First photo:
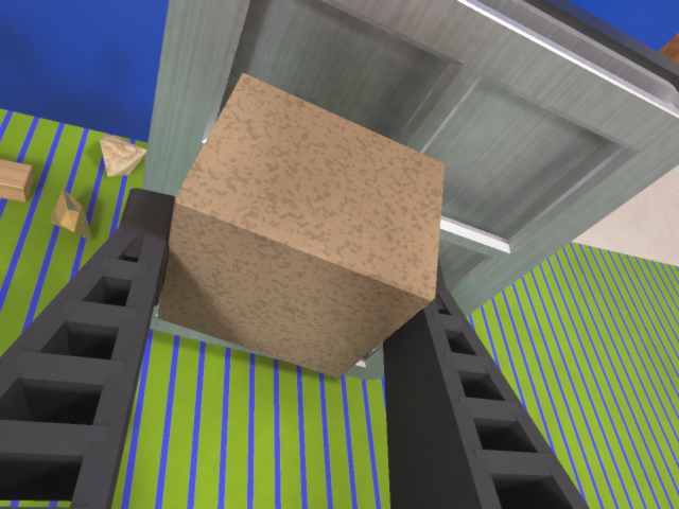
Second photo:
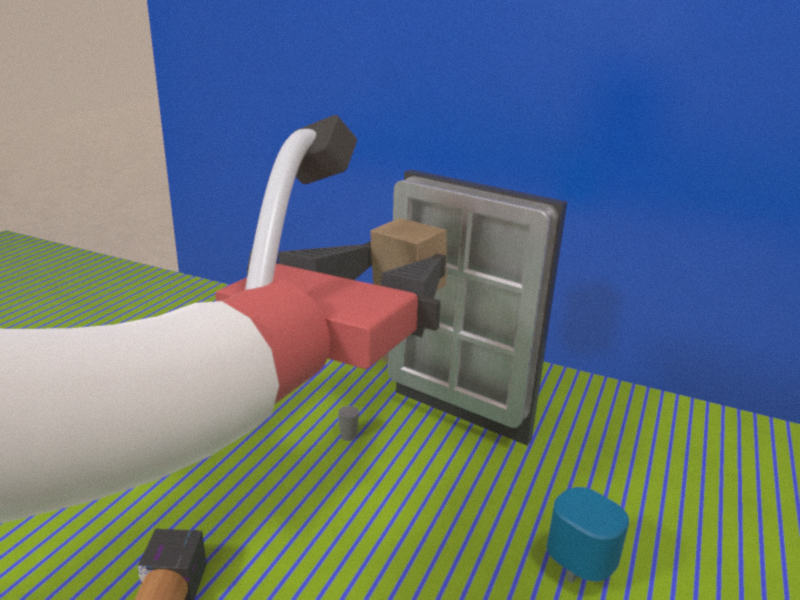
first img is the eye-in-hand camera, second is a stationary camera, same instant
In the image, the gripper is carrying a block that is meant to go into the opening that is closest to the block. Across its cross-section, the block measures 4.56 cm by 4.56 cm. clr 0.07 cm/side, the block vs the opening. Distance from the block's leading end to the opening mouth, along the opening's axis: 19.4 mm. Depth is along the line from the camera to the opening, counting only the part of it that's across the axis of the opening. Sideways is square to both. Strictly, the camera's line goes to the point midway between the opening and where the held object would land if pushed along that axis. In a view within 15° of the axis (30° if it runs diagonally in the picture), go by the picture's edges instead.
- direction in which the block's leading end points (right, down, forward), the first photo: [0.18, -0.79, 0.59]
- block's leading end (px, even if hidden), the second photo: (423, 251)
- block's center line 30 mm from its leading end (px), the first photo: (282, 288)

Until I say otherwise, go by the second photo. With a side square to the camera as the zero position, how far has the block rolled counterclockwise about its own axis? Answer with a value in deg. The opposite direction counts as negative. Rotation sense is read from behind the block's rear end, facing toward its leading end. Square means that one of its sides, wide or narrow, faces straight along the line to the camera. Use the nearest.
-34
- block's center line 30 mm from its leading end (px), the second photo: (398, 263)
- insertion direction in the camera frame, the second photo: [0.56, -0.34, 0.76]

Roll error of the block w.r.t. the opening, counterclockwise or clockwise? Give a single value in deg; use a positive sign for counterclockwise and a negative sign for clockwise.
2
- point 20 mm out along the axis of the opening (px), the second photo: (419, 240)
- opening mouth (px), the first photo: (320, 107)

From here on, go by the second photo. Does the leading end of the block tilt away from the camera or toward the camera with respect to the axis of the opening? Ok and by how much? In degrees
toward, 7 degrees
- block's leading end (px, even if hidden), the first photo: (313, 187)
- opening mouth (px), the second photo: (433, 233)
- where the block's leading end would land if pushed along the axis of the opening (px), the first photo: (320, 136)
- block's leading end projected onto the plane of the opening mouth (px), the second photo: (436, 244)
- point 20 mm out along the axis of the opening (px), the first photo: (312, 160)
